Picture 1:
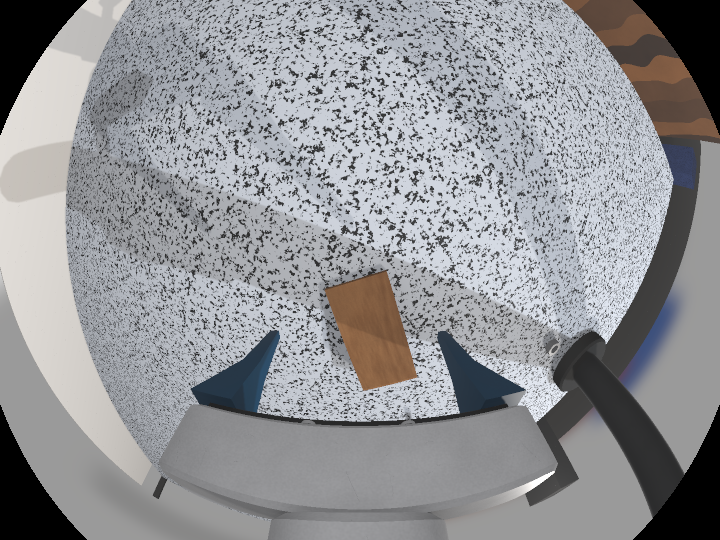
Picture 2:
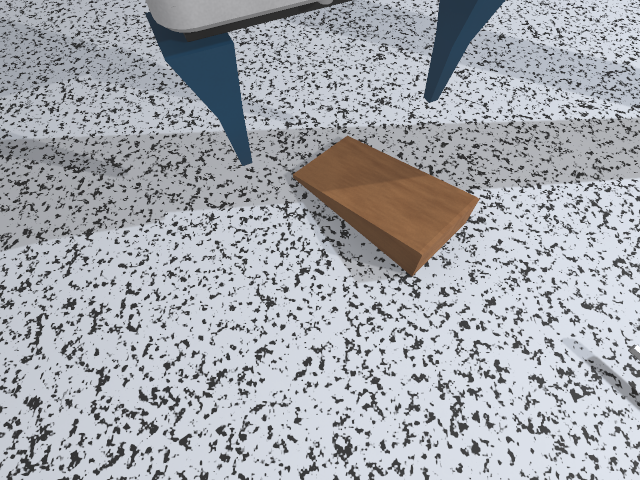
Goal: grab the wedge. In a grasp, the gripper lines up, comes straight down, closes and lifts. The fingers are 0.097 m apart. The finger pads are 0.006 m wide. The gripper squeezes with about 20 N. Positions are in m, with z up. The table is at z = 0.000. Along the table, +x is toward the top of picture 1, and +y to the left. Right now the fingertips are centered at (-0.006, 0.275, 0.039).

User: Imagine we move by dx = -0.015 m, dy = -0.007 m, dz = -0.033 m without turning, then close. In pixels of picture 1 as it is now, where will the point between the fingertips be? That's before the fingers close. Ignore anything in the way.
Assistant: (368, 325)

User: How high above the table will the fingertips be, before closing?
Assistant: 0.006 m

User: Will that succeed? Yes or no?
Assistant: Yes

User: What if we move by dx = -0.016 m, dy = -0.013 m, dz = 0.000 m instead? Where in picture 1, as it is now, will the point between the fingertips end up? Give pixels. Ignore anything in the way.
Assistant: (379, 356)

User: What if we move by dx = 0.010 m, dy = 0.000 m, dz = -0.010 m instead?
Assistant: (358, 314)

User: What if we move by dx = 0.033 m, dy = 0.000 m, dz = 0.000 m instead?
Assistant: (358, 285)

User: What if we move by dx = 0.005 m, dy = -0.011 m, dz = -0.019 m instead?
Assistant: (375, 313)

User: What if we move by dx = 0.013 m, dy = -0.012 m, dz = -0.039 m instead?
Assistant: (375, 288)

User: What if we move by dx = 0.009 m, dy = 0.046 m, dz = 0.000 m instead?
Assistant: (281, 322)

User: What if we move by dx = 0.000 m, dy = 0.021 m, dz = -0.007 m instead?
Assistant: (324, 328)

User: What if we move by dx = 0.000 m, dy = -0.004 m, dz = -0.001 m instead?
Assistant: (365, 335)
